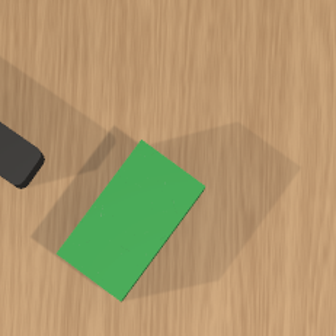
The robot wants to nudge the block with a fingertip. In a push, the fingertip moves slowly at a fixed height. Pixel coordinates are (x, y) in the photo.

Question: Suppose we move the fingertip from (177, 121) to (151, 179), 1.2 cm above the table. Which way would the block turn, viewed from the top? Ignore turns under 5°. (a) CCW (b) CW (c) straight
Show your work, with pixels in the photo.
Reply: In the photo, it goes mostly down.
The center of mass is at (131, 221).
The push's line passes through the center of mass.
Pushing down, through the center of mass, slides it with almost no turn.
Answer: c
